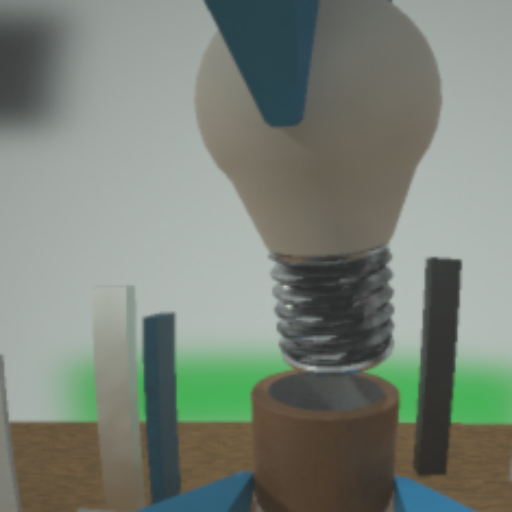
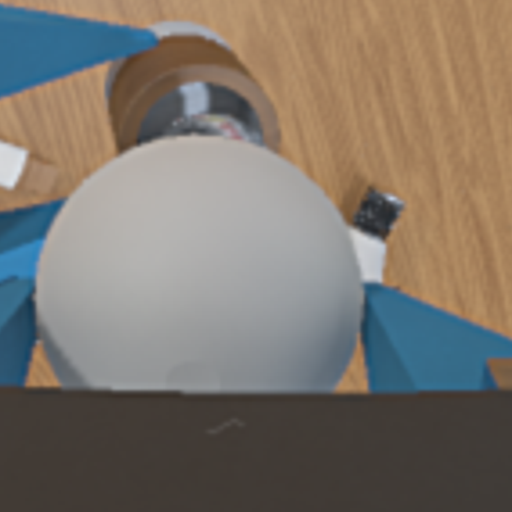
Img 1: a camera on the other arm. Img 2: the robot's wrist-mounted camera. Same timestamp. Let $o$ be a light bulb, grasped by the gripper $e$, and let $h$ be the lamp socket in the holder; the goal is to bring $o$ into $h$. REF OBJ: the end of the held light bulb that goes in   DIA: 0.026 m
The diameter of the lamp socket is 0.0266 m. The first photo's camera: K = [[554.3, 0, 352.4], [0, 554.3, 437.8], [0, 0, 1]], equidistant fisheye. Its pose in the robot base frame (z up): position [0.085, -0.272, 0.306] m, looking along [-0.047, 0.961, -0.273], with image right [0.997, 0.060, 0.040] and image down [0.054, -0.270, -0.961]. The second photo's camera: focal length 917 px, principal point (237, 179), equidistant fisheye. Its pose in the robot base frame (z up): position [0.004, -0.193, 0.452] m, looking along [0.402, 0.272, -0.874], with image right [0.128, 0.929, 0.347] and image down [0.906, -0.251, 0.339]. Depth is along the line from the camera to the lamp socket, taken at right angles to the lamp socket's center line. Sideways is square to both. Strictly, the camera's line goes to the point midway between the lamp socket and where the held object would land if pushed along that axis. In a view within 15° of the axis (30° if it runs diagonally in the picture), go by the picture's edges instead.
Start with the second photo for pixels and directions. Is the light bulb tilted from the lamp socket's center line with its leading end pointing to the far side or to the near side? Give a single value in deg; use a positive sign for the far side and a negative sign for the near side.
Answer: 8
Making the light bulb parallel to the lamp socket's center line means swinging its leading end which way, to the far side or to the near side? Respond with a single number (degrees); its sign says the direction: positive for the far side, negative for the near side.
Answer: -8
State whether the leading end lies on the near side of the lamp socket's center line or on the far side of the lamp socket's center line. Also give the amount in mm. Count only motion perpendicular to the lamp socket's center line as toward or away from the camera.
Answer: 2 mm to the far side
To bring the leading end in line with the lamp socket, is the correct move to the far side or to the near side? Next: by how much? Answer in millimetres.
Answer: 2 mm to the near side
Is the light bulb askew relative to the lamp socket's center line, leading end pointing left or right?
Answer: right
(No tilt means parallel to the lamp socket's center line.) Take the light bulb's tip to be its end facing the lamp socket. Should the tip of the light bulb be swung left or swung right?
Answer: It should be swung left.
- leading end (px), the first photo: (337, 350)
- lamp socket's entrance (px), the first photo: (325, 389)
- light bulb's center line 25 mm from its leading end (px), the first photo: (329, 242)
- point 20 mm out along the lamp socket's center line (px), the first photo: (327, 303)
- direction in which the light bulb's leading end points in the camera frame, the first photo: [0.06, 0.82, 0.58]
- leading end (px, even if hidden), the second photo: (209, 172)
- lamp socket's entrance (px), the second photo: (200, 144)
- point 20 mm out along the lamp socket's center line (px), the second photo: (218, 181)
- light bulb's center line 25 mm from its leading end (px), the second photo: (205, 219)
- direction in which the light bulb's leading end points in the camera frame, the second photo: [0.00, -0.33, 0.94]
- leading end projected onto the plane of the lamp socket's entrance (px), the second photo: (201, 155)
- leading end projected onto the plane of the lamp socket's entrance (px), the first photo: (336, 390)
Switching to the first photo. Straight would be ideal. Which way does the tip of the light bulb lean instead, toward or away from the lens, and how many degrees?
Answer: Away from the lens, 10°
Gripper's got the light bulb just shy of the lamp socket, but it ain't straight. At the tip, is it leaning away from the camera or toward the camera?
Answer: Away
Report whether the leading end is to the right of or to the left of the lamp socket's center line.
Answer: right
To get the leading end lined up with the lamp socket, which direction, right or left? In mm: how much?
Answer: 3 mm left
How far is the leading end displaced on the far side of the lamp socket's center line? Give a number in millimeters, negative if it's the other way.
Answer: 0
